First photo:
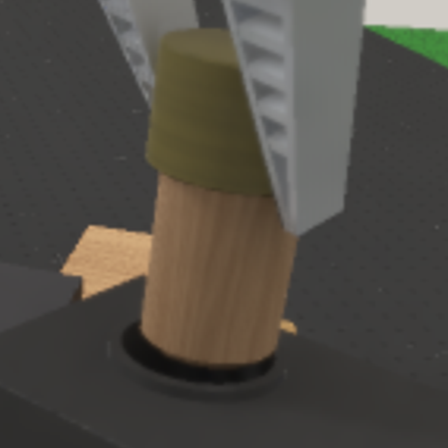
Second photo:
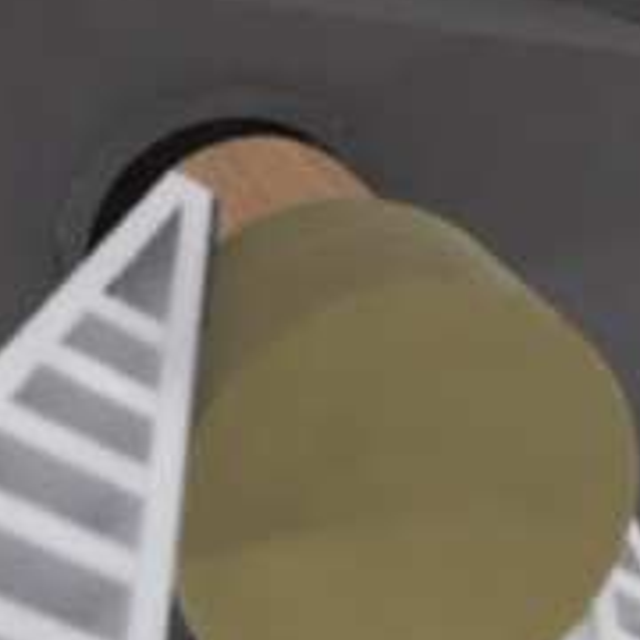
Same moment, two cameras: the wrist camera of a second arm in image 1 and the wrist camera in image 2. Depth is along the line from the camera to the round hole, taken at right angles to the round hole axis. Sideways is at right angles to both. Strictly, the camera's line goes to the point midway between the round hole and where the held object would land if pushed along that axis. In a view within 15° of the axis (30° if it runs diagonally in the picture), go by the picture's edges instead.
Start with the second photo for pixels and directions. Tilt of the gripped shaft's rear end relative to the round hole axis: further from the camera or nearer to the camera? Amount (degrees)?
0 degrees
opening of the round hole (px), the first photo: (198, 347)
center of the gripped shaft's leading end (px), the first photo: (207, 341)
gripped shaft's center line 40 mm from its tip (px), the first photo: (238, 153)
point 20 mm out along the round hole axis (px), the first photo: (212, 258)
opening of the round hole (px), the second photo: (235, 262)
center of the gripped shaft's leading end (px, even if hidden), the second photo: (252, 260)
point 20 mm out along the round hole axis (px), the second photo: (272, 326)
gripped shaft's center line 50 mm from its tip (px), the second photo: (377, 459)
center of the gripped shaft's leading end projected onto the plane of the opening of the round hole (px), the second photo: (249, 255)
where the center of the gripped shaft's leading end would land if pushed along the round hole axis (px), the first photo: (206, 348)
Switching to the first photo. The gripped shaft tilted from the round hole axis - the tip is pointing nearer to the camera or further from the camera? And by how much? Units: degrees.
0 degrees
